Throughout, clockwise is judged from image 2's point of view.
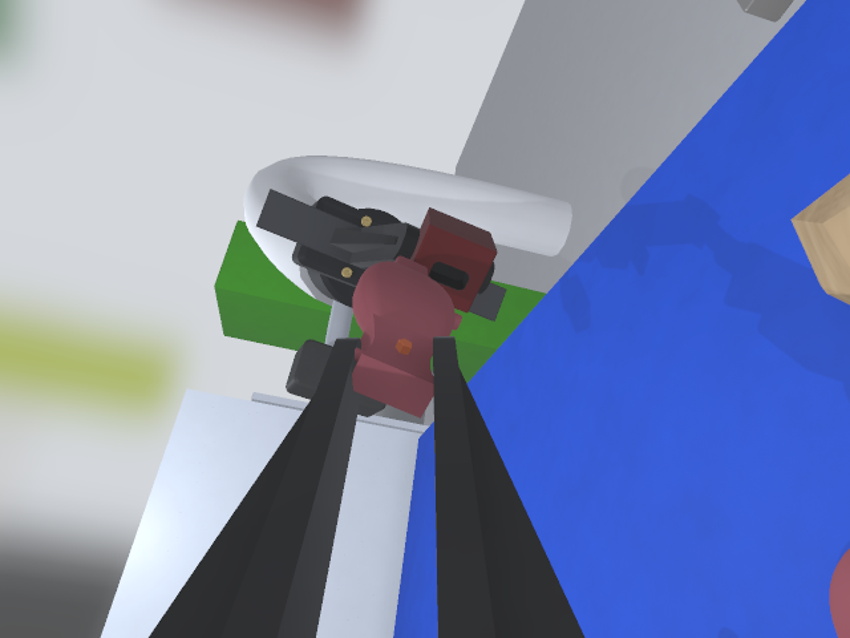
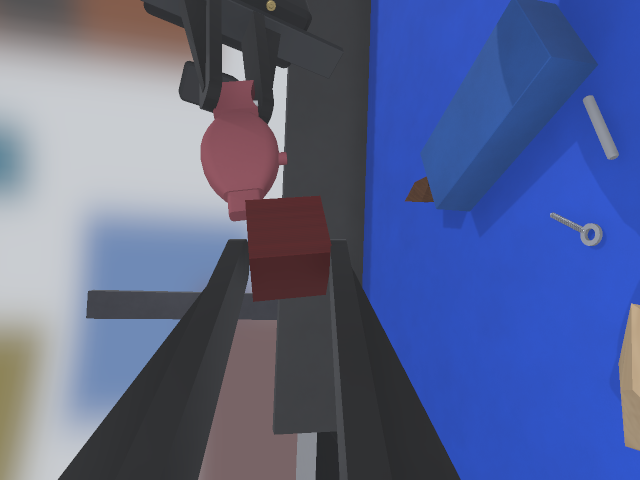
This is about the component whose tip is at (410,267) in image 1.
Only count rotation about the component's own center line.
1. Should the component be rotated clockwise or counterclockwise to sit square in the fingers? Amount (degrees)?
26° clockwise
